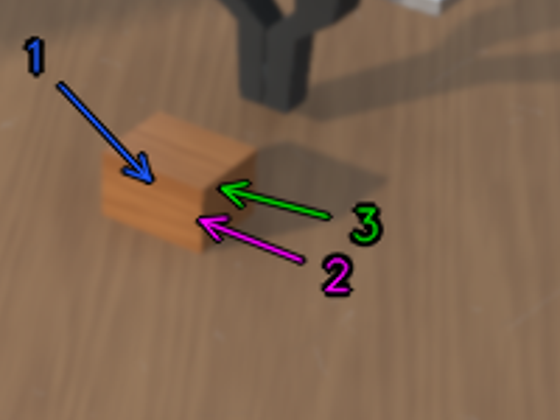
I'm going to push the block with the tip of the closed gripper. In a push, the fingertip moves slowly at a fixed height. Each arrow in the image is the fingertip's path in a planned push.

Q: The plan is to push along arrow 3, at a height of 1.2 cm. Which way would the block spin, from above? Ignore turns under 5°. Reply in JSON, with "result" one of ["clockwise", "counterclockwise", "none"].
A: {"result": "none"}
